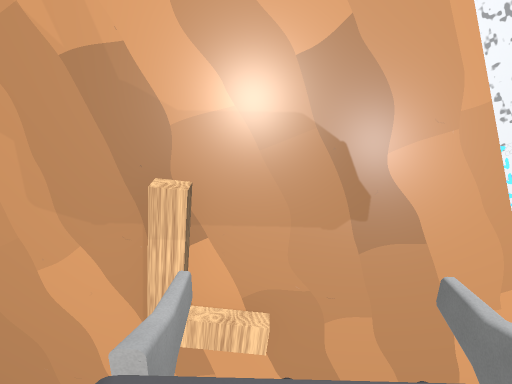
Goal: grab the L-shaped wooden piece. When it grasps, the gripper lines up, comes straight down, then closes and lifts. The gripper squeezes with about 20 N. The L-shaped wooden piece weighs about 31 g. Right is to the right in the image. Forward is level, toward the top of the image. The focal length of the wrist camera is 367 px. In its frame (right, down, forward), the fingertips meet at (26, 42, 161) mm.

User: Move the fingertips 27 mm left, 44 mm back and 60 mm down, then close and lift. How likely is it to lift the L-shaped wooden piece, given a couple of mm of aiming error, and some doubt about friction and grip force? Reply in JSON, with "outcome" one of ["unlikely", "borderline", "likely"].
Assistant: {"outcome": "unlikely"}

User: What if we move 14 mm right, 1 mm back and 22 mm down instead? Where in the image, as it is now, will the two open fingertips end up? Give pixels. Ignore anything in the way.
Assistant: (227, 261) and (445, 266)

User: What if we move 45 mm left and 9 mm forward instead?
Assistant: (86, 266) and (336, 272)

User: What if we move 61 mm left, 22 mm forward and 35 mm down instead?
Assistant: (83, 206) and (294, 210)

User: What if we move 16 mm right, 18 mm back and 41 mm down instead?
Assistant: (235, 269) and (429, 274)
